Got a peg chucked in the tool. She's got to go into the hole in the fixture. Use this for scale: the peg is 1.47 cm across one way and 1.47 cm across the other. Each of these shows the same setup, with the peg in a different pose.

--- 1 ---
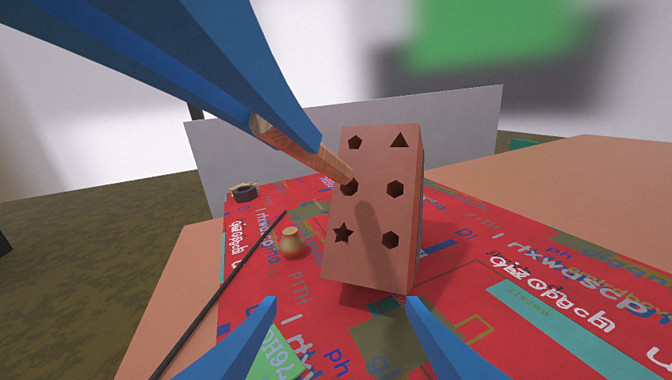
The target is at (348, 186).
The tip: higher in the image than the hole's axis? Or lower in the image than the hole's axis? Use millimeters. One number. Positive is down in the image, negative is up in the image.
-1.9

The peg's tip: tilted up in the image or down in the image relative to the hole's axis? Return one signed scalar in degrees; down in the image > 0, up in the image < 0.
-2

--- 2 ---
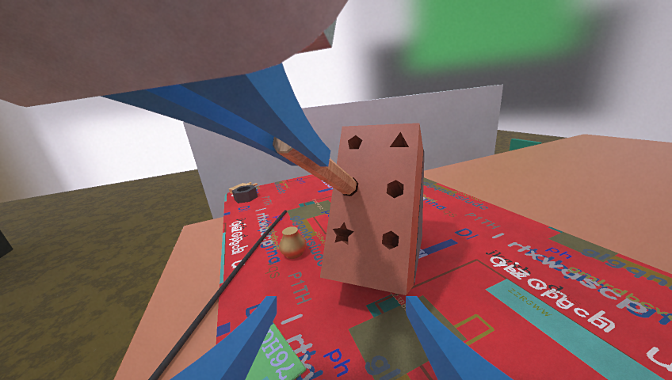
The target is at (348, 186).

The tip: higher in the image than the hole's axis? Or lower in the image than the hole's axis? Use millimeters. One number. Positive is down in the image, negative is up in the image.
0.0

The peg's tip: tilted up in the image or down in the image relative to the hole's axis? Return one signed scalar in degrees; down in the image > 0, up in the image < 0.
0

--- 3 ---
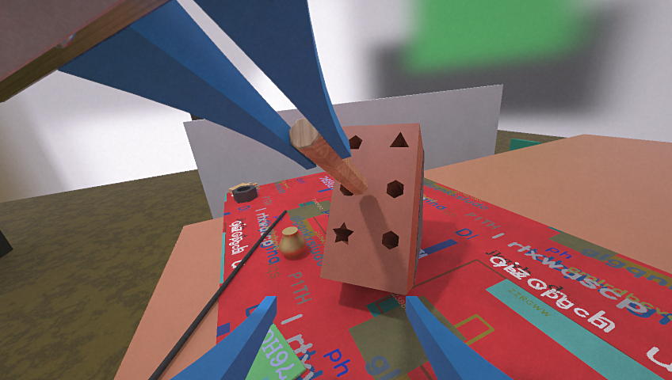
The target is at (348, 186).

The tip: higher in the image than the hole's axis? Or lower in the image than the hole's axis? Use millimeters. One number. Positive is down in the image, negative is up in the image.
+4.2

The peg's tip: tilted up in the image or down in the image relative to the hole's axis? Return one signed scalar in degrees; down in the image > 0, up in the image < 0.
0

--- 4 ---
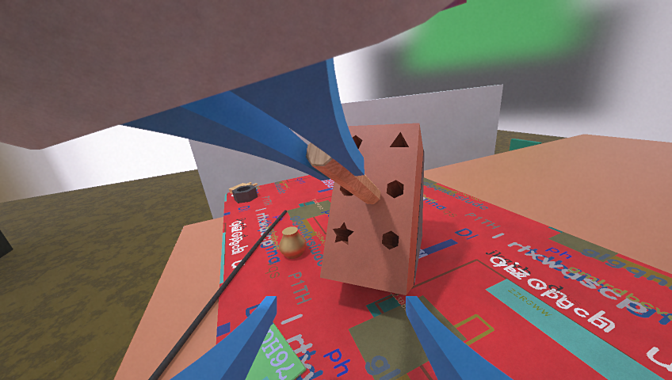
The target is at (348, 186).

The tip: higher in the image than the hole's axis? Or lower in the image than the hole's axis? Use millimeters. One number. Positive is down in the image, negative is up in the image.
+10.3

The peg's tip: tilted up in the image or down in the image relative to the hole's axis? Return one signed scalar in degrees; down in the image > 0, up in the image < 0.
0

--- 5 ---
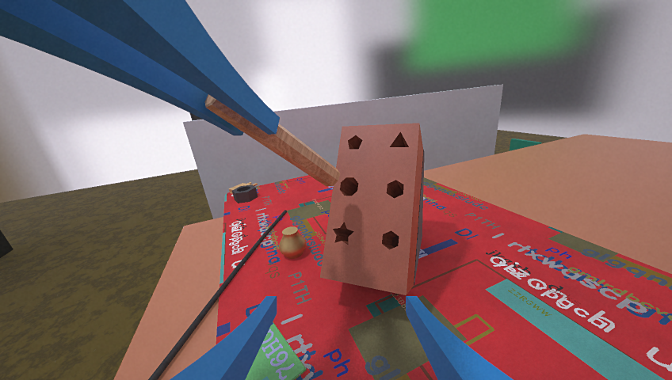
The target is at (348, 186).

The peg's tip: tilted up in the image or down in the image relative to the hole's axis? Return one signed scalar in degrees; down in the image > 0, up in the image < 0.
+12

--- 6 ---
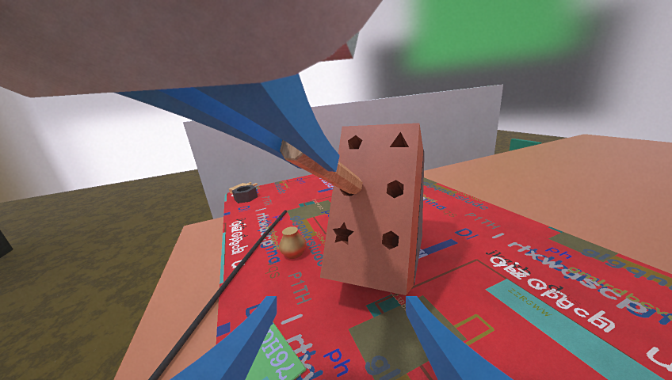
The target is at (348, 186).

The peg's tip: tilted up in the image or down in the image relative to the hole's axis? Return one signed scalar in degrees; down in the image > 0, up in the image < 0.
-3
